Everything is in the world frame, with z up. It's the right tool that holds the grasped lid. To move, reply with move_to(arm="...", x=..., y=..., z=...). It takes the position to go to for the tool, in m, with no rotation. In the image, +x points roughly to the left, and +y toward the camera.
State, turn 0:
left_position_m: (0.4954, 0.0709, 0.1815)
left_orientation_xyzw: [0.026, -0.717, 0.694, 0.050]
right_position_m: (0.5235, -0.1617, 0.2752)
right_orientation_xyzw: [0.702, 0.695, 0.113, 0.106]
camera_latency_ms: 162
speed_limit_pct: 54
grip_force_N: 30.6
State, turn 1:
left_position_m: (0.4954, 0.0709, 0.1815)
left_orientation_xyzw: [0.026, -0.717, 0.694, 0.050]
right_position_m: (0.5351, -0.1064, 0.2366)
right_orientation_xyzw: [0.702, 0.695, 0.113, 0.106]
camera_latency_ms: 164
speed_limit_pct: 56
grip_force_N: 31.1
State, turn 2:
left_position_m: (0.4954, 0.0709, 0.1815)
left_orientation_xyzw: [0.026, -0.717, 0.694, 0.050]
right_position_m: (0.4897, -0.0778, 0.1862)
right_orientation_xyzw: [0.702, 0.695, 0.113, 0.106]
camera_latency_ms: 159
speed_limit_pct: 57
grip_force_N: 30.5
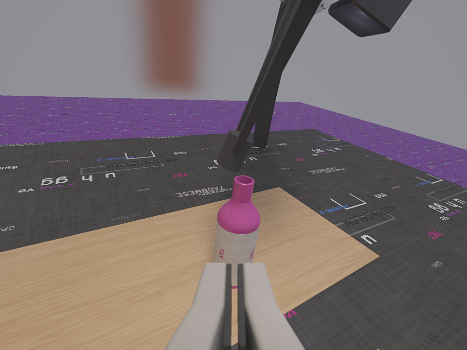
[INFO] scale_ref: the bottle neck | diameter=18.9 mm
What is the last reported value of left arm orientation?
[0.026, -0.717, 0.694, 0.050]
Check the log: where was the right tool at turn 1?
(0.5351, -0.1064, 0.2366)
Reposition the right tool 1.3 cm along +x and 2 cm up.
move_to(arm="right", x=0.5027, y=-0.0778, z=0.2062)
